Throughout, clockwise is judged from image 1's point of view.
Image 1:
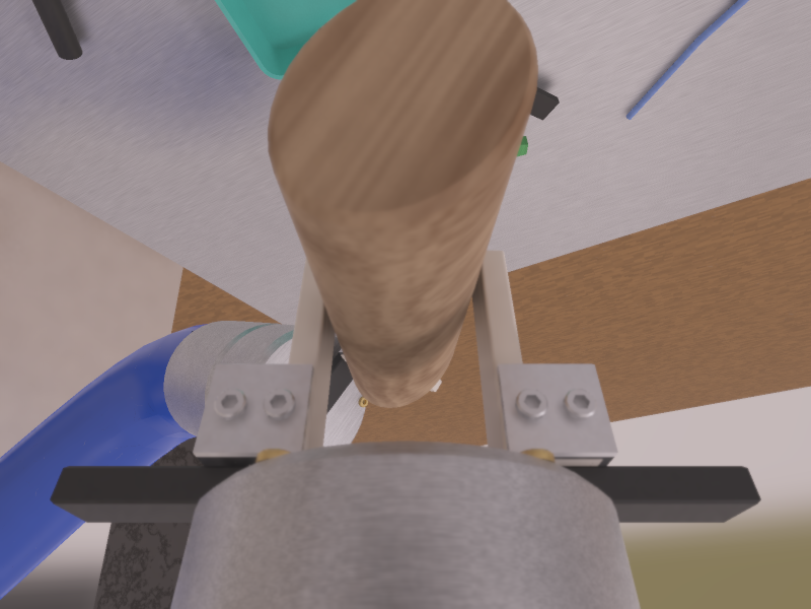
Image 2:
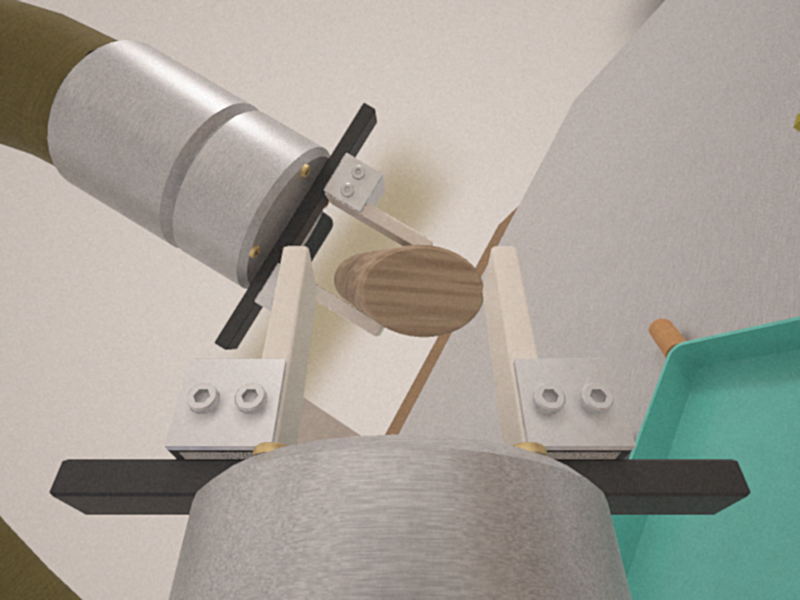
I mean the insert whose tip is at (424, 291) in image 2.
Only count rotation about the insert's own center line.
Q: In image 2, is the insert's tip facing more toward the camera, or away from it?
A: toward
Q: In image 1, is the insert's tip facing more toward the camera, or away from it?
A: away
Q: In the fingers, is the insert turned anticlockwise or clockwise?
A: clockwise
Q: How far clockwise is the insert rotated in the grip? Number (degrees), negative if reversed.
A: 28
